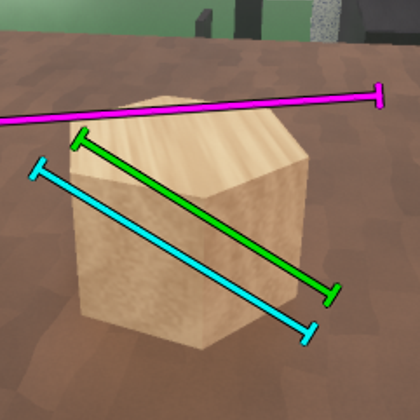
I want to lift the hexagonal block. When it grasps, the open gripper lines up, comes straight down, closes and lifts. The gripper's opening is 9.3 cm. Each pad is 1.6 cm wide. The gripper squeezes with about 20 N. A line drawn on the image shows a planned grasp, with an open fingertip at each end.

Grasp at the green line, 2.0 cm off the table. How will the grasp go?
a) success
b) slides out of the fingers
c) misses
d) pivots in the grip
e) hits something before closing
a
